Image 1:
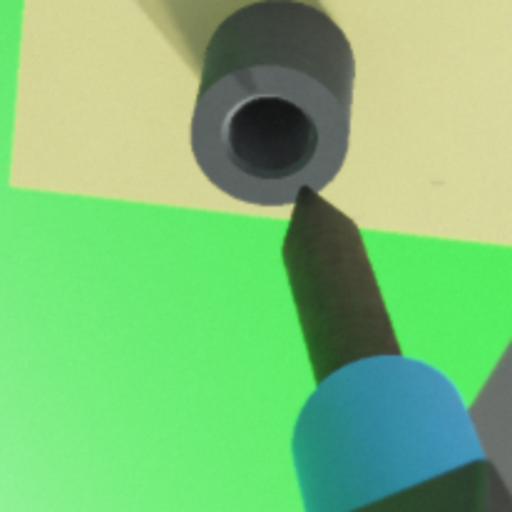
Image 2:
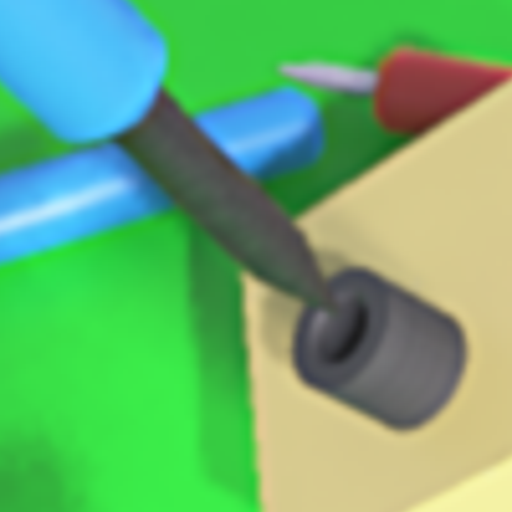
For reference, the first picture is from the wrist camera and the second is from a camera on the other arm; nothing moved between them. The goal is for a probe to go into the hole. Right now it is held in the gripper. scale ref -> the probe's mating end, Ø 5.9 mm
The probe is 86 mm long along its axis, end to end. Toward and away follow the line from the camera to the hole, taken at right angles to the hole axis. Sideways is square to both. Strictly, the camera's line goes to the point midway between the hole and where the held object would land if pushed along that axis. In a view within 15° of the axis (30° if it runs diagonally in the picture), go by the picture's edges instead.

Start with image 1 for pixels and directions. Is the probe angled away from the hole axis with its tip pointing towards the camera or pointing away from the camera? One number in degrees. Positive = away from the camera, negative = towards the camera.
+6.7
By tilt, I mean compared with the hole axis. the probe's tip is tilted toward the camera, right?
no
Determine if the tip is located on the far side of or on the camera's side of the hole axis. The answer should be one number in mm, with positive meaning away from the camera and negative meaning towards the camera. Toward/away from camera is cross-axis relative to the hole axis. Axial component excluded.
+1.7
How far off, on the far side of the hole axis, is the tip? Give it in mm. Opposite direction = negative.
+1.7
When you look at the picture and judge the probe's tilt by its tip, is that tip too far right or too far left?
The tip is too far left.
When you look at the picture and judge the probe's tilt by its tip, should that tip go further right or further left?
The tip should go further right.
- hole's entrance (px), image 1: [269, 136]
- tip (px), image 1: [304, 190]
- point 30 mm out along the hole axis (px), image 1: [231, 386]
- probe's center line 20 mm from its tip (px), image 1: [347, 330]
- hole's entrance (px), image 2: [339, 328]
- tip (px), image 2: [335, 311]
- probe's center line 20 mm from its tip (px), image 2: [201, 177]
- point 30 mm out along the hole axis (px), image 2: [82, 191]
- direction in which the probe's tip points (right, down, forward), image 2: [0.50, 0.48, 0.72]
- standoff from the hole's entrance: 4.1 mm
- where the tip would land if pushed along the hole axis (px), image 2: [366, 328]
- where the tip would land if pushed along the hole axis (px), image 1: [308, 161]
